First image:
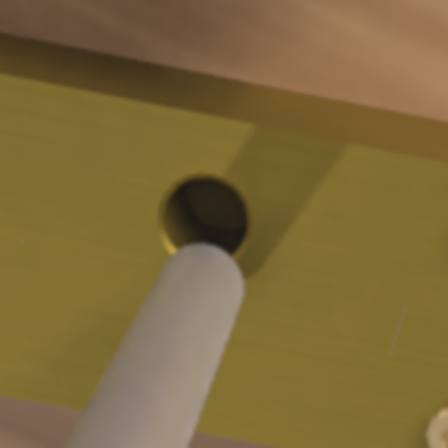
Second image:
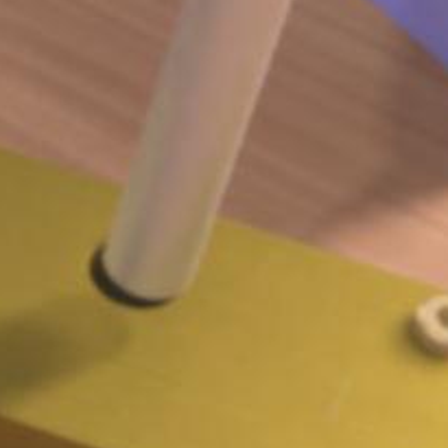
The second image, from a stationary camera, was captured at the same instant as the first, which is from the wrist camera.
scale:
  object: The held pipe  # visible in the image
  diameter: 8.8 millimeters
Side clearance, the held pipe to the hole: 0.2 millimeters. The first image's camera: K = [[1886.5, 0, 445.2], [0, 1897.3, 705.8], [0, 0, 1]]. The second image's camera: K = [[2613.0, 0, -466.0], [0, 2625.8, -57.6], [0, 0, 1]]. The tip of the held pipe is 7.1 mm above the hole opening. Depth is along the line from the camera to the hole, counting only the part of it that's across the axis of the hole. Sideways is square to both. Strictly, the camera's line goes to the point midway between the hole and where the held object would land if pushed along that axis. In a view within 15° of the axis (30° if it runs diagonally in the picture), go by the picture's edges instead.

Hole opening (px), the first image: (204, 222)
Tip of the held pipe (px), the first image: (201, 286)
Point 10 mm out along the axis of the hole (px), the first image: (192, 242)
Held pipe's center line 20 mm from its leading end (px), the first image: (177, 338)
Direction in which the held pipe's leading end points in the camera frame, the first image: [0.00, -0.45, 0.90]
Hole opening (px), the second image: (133, 270)
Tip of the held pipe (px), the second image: (148, 263)
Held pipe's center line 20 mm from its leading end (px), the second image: (194, 126)
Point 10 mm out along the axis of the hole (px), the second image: (153, 205)
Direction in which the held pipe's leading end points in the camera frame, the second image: [-0.06, 0.73, 0.69]
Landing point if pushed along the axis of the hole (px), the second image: (134, 309)
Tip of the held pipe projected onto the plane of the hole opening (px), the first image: (210, 270)
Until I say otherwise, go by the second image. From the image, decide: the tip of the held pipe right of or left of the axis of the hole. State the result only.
Right
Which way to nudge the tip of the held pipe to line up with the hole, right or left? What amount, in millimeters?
1.2 mm left
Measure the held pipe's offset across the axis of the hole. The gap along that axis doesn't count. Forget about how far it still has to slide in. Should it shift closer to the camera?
No
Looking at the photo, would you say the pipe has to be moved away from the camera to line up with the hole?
Yes
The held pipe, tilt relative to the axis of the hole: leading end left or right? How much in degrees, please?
1 degree left
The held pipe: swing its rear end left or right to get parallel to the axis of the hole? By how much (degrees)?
1 degree left
